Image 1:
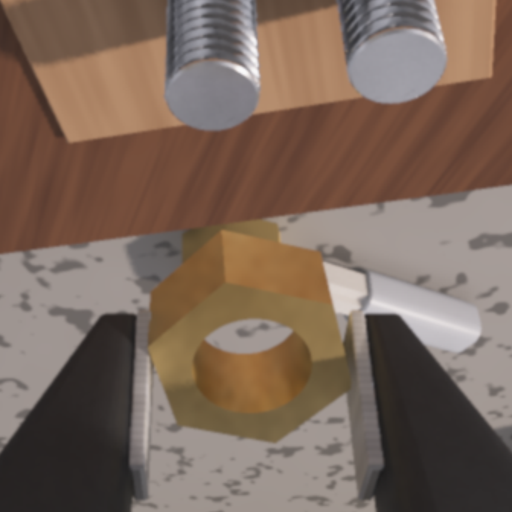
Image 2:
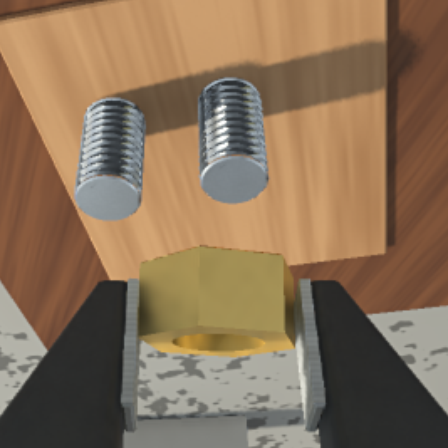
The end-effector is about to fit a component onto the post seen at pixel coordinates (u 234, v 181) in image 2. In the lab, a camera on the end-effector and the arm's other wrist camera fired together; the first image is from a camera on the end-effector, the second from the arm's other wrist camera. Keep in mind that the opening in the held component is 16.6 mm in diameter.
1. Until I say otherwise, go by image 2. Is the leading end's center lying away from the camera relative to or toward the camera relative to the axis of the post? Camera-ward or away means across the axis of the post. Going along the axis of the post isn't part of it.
toward

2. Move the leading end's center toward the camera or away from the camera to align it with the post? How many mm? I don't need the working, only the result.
away, 11.7 mm

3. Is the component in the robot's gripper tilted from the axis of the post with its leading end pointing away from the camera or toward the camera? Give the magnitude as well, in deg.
toward, 20.8 degrees

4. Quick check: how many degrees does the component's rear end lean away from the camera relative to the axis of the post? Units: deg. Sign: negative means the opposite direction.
+20.8

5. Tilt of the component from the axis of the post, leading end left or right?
right

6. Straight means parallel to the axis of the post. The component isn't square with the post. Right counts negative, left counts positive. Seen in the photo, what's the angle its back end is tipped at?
2.7°

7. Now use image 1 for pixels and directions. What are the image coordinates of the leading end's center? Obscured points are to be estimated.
[246, 310]

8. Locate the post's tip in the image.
[212, 98]

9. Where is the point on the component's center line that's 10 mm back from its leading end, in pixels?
[250, 351]

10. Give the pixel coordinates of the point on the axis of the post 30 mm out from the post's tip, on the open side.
[214, 245]

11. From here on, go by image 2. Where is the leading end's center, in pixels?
[218, 269]

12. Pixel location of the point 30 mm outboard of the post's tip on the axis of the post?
[240, 289]

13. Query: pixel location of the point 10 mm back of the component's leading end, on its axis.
[218, 323]

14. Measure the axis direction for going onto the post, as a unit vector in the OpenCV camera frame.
[0.00, -0.77, 0.64]

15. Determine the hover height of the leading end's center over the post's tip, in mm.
33.7 mm

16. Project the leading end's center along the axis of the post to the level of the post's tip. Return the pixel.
[214, 144]

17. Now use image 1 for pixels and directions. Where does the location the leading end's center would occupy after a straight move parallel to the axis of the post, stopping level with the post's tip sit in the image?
[240, 147]
